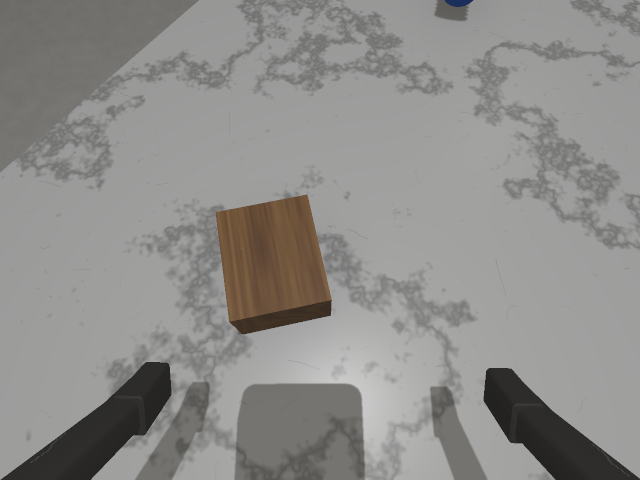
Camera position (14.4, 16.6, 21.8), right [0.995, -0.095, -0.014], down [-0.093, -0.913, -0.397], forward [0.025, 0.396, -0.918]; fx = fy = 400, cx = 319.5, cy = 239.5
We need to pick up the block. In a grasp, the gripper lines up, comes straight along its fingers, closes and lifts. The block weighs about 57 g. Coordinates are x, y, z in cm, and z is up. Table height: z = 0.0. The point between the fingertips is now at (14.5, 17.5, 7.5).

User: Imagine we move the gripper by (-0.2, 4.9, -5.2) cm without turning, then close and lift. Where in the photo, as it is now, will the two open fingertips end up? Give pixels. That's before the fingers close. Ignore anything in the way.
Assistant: (208, 286) and (418, 289)

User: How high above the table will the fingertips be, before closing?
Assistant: 2.3 cm

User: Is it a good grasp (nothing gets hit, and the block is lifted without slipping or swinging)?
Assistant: Yes.

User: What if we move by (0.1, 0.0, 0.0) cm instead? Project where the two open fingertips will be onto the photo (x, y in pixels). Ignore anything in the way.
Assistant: (174, 378) and (487, 384)

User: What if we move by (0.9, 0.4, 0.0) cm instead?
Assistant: (197, 364) and (506, 370)
